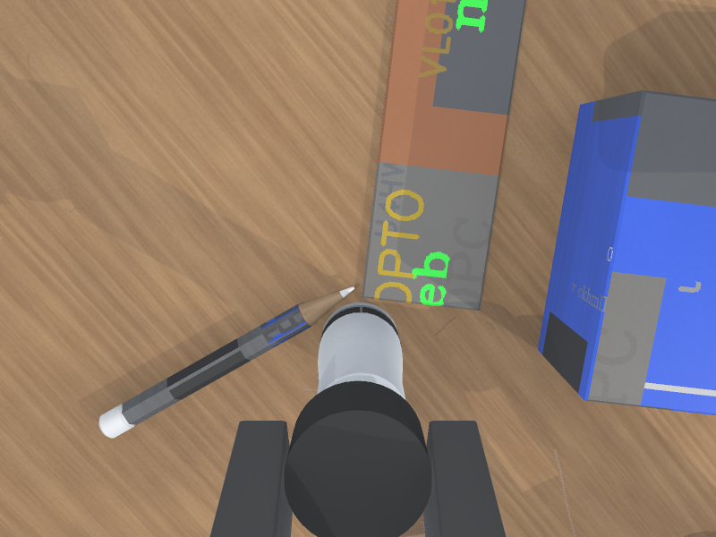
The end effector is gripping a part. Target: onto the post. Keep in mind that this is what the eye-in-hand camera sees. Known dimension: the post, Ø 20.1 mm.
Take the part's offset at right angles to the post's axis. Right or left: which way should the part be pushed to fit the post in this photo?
It should be pushed to the right.
